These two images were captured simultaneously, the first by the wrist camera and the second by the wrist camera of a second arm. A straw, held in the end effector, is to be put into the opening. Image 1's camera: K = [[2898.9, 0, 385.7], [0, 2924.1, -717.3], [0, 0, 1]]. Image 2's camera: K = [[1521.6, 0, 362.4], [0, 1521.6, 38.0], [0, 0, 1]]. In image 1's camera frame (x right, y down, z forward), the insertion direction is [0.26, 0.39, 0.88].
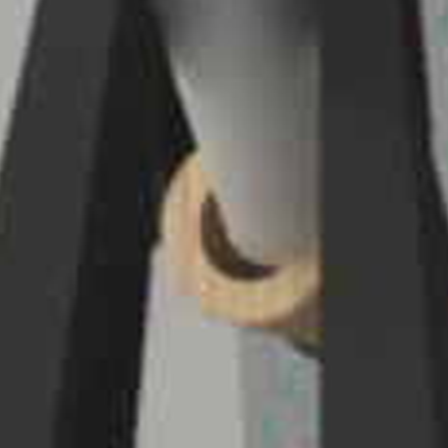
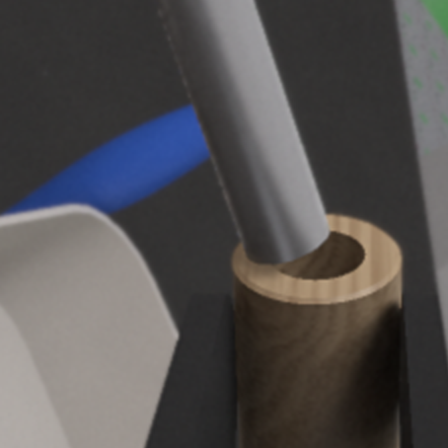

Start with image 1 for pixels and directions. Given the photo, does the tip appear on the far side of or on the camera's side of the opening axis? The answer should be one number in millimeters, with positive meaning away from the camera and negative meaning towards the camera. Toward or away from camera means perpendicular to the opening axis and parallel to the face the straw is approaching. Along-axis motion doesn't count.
-2
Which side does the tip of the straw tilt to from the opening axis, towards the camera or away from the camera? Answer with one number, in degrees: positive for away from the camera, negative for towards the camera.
16
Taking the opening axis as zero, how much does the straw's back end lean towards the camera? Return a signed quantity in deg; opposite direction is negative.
16
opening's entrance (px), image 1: (249, 224)
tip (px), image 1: (273, 214)
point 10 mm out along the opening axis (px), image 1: (212, 211)
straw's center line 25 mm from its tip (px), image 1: (268, 180)
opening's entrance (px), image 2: (316, 254)
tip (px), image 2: (287, 240)
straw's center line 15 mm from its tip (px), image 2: (238, 99)
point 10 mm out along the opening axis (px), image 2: (315, 159)
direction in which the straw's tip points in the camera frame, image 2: [0.28, 0.90, 0.34]
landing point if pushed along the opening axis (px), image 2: (288, 256)
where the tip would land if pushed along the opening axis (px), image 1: (279, 216)
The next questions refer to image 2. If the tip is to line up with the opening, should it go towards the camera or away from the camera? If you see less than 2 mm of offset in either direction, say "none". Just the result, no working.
none
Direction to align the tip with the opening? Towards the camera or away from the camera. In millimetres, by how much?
0 mm
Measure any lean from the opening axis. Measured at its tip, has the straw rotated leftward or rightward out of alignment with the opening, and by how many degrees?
Rightward, 16°
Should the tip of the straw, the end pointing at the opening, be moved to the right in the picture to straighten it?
No
